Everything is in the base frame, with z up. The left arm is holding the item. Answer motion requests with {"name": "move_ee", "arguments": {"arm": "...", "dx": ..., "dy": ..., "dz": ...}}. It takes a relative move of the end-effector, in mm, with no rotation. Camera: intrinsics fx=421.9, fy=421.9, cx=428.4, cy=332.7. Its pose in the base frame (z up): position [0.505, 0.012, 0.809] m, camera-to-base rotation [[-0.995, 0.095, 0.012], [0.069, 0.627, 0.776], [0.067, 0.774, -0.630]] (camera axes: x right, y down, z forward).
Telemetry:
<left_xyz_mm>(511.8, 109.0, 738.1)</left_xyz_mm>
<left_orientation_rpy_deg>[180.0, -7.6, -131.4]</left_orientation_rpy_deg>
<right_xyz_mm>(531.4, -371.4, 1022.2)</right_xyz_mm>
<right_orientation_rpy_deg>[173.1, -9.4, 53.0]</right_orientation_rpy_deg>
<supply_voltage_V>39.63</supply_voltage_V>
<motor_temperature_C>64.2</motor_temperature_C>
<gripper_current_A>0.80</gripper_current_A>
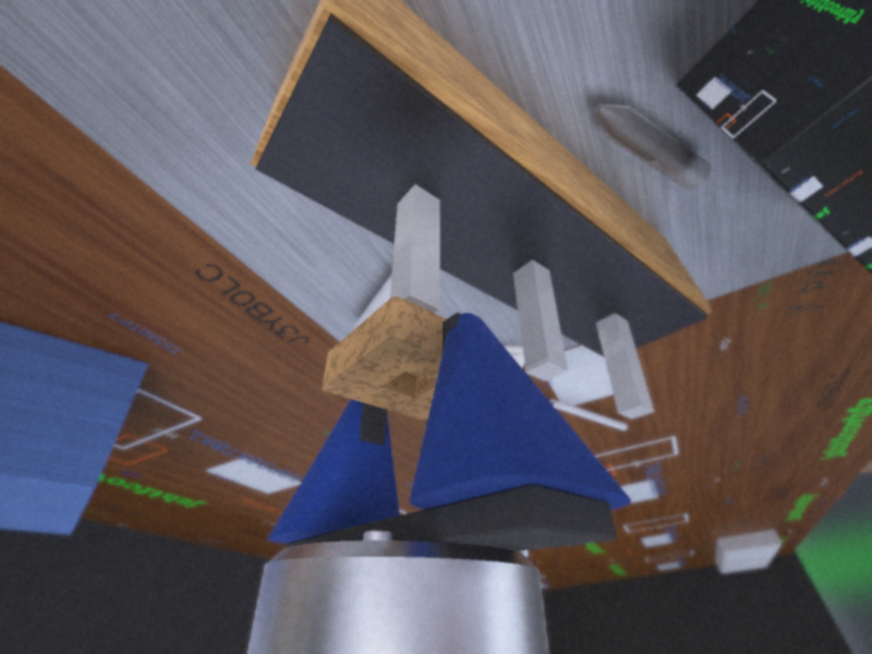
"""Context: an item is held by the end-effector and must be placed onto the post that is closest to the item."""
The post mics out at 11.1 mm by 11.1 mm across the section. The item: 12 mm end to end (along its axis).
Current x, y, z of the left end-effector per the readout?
(511.8, 109.0, 738.1)
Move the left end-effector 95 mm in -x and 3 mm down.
{"name": "move_ee", "arguments": {"arm": "left", "dx": -95.0, "dy": 0.0, "dz": -3.0}}
